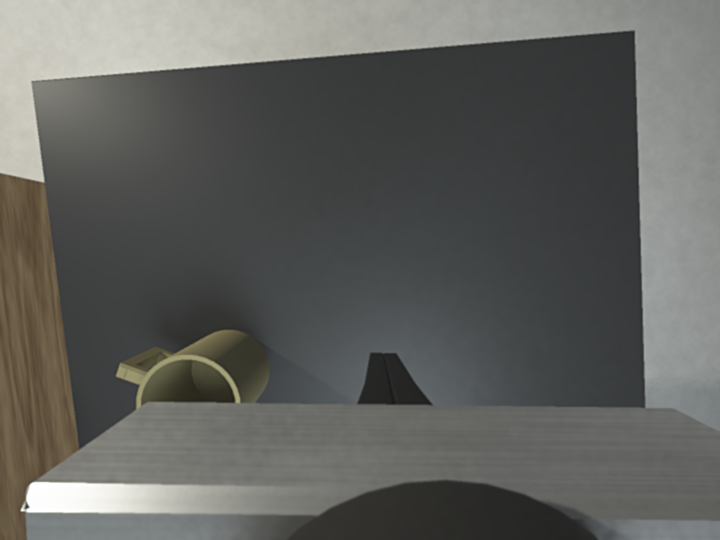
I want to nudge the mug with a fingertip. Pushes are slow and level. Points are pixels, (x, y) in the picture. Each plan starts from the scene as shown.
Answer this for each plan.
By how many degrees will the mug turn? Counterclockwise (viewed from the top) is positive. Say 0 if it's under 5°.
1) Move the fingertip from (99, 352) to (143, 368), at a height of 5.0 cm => 0
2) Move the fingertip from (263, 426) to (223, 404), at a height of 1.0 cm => -24
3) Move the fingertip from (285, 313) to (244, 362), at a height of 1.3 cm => -11
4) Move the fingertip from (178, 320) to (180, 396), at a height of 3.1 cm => 38
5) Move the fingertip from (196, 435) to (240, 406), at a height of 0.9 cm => 26
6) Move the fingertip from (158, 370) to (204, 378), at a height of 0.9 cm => 11
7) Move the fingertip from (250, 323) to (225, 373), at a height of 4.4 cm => -12
